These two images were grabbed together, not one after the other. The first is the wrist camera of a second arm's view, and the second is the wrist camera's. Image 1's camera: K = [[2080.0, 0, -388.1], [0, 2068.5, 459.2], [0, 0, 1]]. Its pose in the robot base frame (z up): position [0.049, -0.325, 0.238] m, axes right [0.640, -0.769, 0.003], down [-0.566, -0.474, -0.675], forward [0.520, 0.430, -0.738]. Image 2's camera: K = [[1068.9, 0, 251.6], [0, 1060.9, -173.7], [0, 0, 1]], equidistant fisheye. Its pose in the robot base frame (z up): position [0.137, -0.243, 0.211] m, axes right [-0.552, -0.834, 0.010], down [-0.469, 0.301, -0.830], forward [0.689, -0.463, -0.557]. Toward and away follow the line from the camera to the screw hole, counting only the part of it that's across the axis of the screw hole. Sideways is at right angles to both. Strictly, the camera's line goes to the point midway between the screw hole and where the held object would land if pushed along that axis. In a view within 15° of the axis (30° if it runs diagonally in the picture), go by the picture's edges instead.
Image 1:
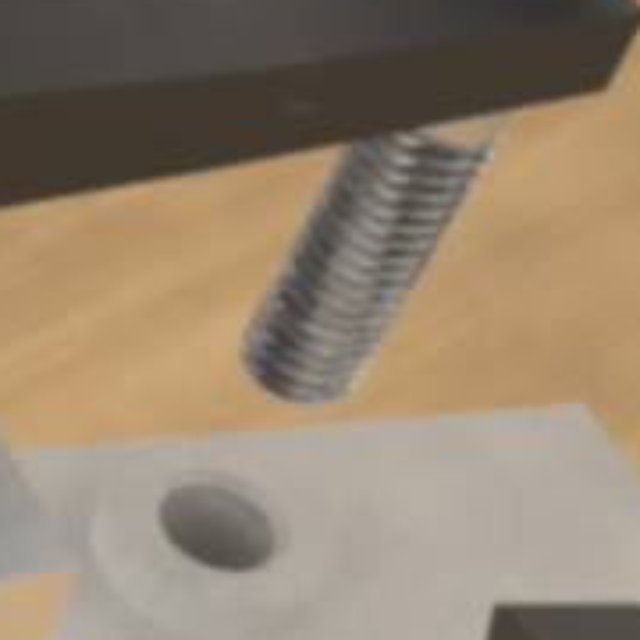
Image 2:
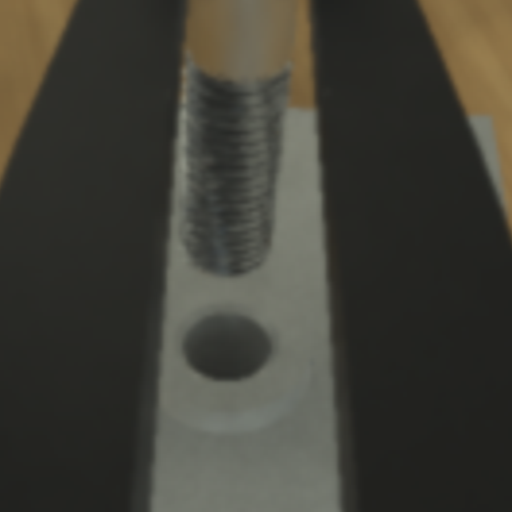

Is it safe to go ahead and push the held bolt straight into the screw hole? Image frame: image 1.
Yes. It's lined up and straight, so guide it straight in.
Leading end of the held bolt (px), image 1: (293, 367)
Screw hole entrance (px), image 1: (220, 519)
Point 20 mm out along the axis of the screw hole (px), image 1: (288, 385)
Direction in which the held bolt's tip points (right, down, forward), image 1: [-0.14, 0.66, 0.74]
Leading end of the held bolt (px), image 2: (225, 245)
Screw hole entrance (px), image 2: (226, 342)
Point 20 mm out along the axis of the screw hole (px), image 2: (227, 256)
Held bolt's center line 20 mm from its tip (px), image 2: (233, 136)
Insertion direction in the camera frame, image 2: [-0.02, 0.89, 0.45]
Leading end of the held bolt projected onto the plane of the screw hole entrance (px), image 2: (224, 342)
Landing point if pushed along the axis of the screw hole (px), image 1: (218, 518)
